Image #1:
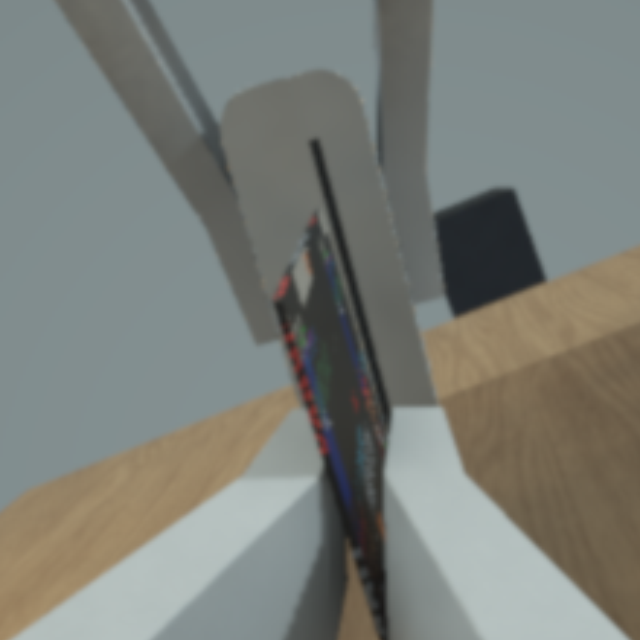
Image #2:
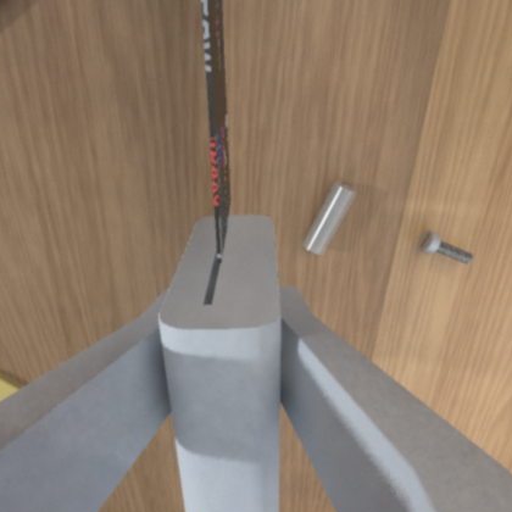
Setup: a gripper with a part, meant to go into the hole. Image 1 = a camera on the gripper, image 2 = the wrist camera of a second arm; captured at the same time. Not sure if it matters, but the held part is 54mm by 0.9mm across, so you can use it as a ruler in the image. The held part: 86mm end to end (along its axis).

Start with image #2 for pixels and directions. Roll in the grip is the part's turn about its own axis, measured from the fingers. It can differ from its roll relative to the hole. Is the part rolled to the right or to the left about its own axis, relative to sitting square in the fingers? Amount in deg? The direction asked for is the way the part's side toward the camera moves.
14° right
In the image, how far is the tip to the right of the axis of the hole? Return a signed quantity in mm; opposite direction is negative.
2.3
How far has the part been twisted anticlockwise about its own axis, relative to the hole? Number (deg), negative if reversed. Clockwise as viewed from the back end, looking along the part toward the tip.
1
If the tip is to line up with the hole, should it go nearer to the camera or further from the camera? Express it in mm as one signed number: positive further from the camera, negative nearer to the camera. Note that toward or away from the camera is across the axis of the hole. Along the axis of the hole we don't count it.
-9.6
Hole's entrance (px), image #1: [357, 305]
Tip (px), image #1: [364, 368]
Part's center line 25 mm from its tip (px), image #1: [363, 406]
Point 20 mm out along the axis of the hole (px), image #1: [356, 327]
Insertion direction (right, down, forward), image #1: [-0.02, -0.35, 0.93]
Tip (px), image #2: [225, 226]
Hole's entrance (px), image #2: [218, 256]
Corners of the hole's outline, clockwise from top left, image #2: [222, 225], [228, 225], [212, 303], [203, 303]
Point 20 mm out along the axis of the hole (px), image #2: [213, 173]
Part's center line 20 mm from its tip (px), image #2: [221, 144]
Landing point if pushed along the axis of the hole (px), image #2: [226, 243]
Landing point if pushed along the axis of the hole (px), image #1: [364, 362]
